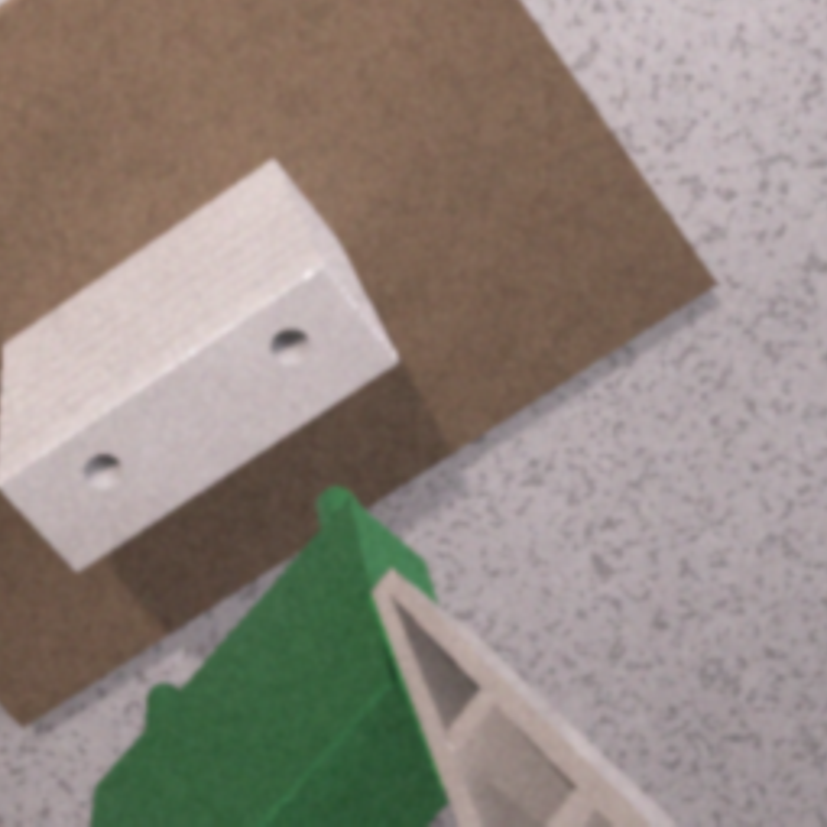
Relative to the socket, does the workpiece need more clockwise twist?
Yes.
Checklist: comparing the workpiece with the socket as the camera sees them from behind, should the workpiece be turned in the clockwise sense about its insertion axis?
Yes
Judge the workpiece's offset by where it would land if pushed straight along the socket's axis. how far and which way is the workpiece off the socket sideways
2.3 mm right
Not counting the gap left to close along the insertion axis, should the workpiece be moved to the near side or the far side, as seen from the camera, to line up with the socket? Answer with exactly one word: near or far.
near
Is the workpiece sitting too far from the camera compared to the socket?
Yes
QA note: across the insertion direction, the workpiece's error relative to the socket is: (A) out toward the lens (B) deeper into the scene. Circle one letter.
B
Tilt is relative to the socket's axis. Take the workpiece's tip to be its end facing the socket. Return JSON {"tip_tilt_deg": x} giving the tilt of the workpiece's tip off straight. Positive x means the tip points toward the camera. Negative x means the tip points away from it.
{"tip_tilt_deg": -12}
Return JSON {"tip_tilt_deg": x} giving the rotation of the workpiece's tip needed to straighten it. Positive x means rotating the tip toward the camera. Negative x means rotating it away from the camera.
{"tip_tilt_deg": 12}
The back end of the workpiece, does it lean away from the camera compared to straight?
No
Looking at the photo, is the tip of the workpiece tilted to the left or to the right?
To the right.
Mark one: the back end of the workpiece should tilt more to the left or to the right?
right
